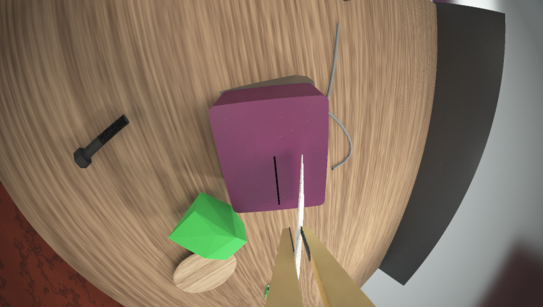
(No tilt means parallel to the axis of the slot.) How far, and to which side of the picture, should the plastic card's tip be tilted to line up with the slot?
10° to the left
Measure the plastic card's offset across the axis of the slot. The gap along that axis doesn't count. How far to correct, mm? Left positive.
22 mm
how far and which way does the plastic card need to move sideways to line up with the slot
22 mm left
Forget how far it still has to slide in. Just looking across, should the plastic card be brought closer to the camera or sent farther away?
farther away
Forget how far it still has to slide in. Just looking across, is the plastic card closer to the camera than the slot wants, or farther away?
closer
